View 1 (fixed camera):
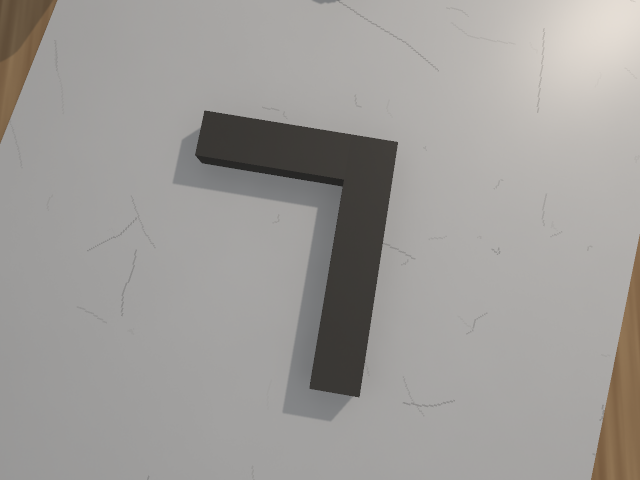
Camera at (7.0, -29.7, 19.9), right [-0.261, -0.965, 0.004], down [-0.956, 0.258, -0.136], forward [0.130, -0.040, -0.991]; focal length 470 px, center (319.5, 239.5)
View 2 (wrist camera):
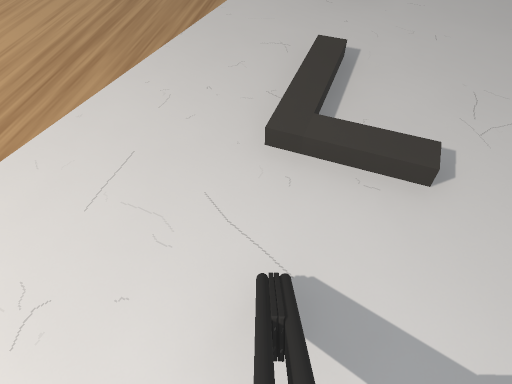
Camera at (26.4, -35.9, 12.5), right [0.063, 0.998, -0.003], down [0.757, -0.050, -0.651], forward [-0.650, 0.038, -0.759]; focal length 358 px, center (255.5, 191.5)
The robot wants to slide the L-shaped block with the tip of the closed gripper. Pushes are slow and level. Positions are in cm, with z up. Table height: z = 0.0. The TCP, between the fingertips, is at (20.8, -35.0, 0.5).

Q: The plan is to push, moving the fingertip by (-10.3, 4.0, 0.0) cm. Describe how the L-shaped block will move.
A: It slides along with almost no turn.

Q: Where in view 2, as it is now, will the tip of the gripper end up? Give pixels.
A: (329, 109)

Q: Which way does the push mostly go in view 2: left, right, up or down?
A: up

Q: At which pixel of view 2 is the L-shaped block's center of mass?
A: (330, 106)

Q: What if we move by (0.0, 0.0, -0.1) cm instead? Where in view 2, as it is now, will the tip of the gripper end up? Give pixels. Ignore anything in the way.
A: (273, 290)

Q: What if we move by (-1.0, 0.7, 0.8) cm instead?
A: (289, 253)

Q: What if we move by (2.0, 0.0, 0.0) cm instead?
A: (279, 347)
